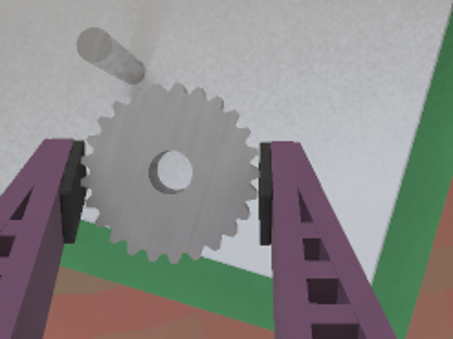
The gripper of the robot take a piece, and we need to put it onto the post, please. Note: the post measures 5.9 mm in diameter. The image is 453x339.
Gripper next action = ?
Move the piece 14.1 mm to the left and 20.5 mm toward the top of the picture. Then push it straight on.

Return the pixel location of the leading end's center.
(177, 169)

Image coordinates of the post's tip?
(94, 45)

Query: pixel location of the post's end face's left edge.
(76, 45)

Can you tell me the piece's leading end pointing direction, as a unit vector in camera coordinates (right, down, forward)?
[-0.01, 0.07, 1.00]

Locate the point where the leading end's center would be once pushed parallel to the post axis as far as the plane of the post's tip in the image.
(178, 168)
